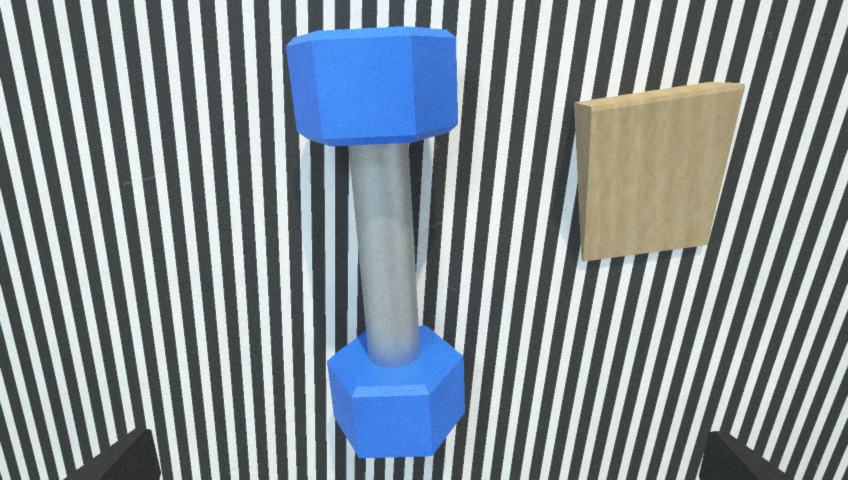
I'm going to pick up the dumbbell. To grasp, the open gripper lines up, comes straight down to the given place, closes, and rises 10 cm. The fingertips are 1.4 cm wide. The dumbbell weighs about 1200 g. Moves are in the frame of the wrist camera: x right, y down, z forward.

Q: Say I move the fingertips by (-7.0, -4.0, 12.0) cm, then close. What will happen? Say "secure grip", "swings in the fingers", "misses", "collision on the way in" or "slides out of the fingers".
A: collision on the way in
